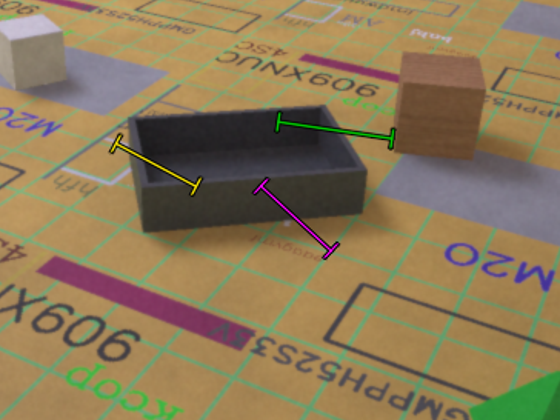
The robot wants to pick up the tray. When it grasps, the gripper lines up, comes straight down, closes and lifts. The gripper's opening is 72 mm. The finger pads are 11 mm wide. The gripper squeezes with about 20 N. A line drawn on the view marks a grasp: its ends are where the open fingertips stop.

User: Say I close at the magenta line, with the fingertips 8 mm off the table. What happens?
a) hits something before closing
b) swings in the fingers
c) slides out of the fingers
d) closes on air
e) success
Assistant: e
